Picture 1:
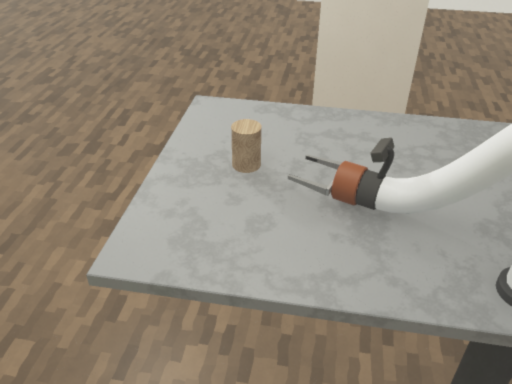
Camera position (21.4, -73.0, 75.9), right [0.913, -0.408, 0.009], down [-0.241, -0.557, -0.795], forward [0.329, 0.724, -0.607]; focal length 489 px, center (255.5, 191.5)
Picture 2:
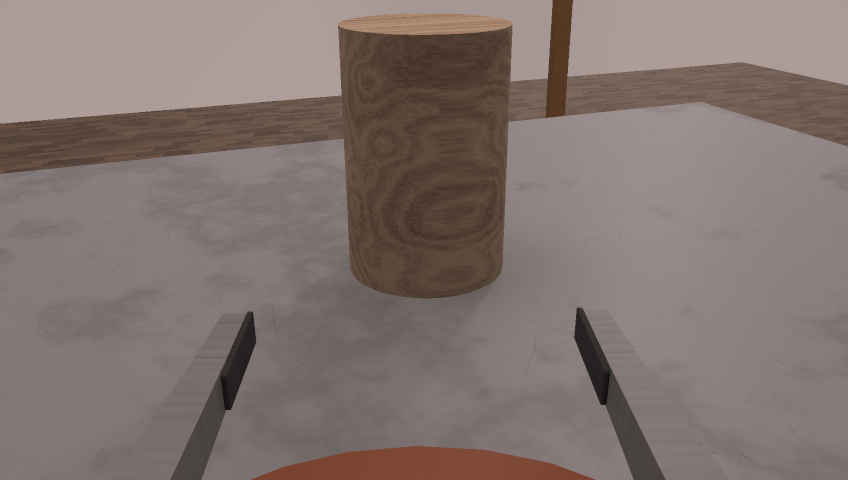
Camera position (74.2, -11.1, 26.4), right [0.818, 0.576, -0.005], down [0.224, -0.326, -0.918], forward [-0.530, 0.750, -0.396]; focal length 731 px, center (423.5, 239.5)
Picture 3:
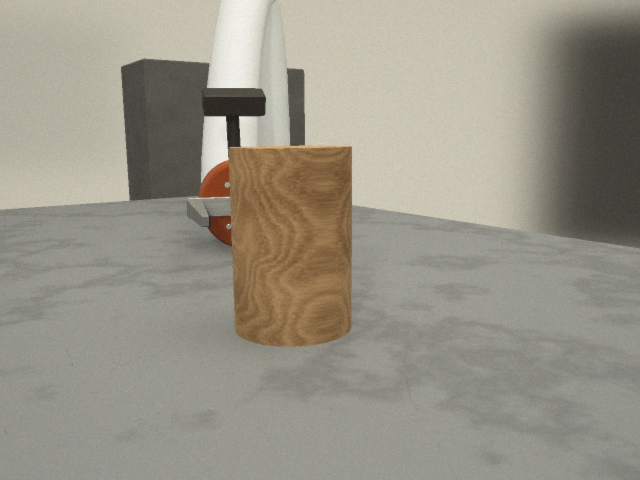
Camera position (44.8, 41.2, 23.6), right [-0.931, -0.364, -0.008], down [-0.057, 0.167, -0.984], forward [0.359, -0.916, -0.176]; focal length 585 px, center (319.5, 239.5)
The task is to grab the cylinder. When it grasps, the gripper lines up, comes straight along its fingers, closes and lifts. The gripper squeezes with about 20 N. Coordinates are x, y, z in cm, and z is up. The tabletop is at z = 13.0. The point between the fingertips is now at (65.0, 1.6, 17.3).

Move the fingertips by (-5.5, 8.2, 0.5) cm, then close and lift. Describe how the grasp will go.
A finger catches its edge, and pushes it aside.

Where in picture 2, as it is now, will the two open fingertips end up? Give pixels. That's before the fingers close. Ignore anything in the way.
(316, 178) and (531, 176)

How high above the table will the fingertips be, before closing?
4.8 cm
